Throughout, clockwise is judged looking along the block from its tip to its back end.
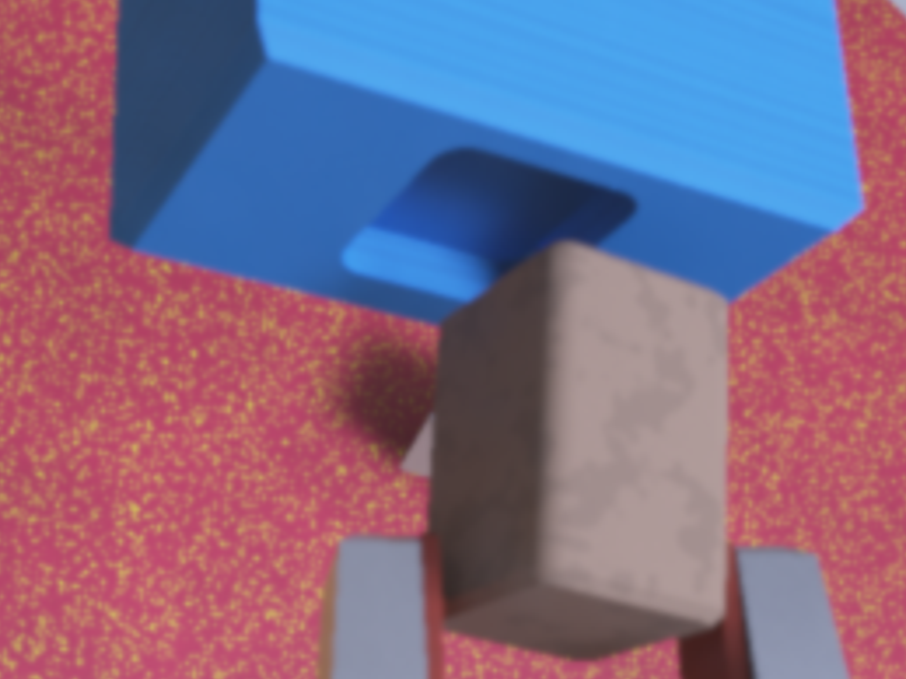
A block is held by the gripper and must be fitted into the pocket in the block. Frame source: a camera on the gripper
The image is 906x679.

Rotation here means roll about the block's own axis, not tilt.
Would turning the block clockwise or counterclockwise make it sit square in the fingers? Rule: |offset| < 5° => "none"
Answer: clockwise
